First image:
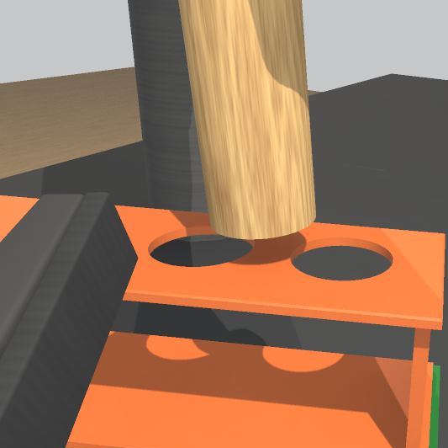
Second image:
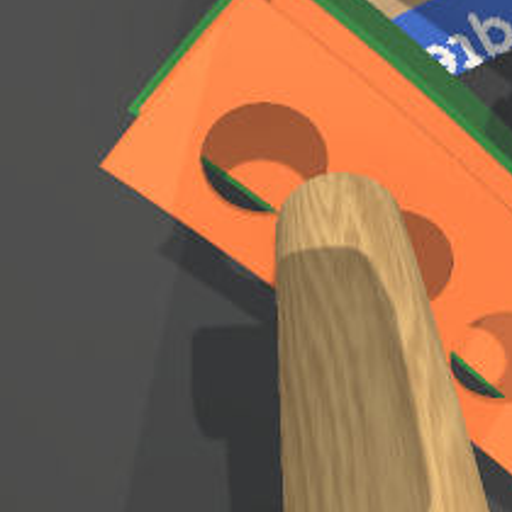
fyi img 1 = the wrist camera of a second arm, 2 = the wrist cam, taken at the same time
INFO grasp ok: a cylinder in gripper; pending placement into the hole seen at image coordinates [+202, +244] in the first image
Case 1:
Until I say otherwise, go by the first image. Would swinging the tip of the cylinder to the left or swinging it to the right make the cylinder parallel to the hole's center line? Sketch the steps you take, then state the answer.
Tip at (263, 218)
30 mm back along its center line: (249, 77)
If it were straight, that would be at (260, 76)
The difference has a component of 10.9 px to the left
At about 5.19 px/mm, that's 10.9 / 5.19 = 2.1 mm
Its rear end leans asin(2.1 / 30) = 4° that way, so its tip points to the right
Answer: Left
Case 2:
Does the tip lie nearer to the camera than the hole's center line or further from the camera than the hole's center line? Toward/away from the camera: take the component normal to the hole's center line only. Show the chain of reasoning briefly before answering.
The first image: tip at (263, 218), hole at (202, 244)
The second image: tip at (339, 229), hole at (393, 263)
Let g be the gap along the axis, d the offset away from the first image's camera, and s the offset to the right in the first image
s ≈ 13.4 mm
In the first image it looks 4.8 mm out along the axis: 0.92 g + 0.4 d - 0.02 s = 4.8
In the second image it looks -7.2 mm out along the axis: 0.43 g + 0.78 d - 0.45 s = -7.2
Solving: g = 8.1 mm, d = -6.0 mm
Answer: Nearer
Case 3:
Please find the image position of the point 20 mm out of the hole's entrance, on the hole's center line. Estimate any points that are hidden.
(196, 158)
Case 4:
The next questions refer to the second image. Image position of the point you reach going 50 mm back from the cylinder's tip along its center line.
(365, 386)
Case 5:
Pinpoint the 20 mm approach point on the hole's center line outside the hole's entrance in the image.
(399, 312)
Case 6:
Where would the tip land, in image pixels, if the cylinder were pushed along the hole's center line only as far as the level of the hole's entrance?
(339, 212)
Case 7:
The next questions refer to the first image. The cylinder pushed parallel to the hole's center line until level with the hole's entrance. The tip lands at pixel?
(264, 252)
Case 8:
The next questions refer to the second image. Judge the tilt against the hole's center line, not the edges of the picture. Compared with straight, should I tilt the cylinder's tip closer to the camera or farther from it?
Farther from the camera.
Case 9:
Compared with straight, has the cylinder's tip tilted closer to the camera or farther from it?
Closer to the camera.
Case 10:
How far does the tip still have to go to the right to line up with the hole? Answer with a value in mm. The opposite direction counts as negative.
9.3
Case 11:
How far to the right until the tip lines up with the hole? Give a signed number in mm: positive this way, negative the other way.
9.3
